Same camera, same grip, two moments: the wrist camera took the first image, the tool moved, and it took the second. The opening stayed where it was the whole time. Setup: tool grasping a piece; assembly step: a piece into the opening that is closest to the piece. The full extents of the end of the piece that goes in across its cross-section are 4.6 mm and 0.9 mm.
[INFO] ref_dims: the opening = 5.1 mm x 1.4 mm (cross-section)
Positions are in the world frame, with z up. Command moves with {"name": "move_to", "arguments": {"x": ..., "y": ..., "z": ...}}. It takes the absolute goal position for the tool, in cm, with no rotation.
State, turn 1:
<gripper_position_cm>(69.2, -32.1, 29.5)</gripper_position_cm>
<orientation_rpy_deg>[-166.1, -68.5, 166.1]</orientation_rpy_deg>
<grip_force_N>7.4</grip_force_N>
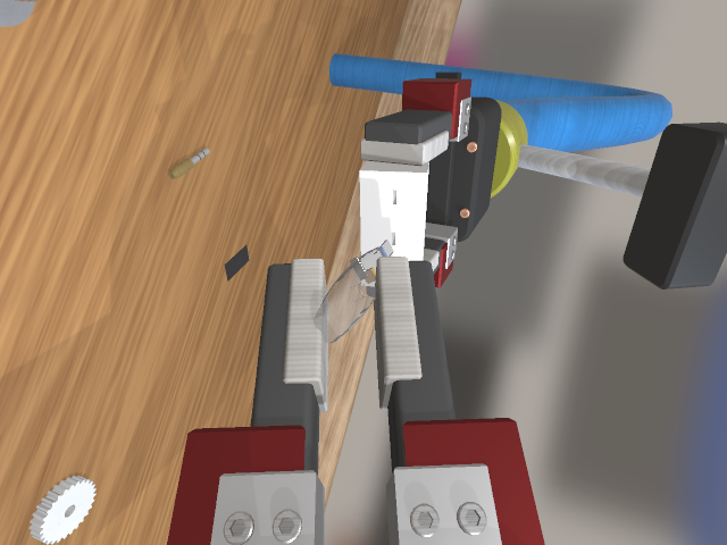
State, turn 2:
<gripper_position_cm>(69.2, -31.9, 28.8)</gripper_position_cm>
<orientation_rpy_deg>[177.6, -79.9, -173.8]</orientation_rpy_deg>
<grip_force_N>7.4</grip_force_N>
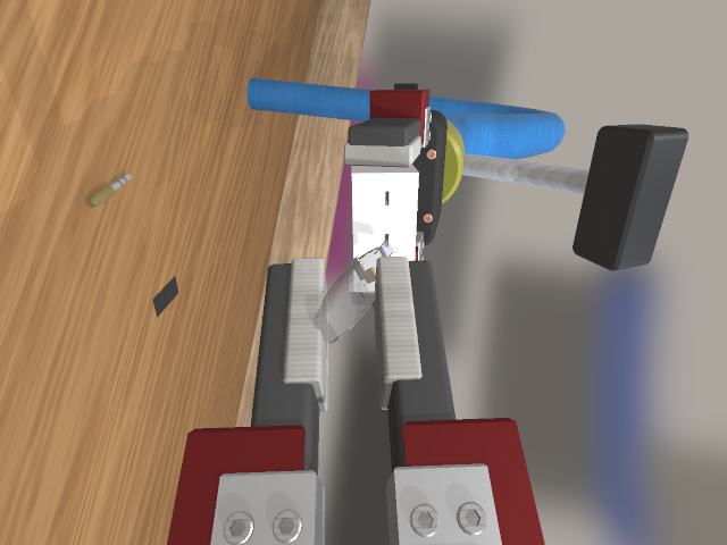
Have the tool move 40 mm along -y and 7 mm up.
{"name": "move_to", "arguments": {"x": 69.2, "y": -35.9, "z": 29.5}}
